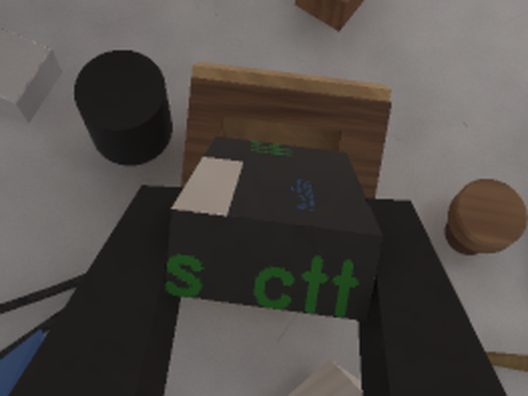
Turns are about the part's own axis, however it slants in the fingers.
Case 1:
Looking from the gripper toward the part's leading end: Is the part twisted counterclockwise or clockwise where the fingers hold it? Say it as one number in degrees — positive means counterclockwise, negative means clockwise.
-4
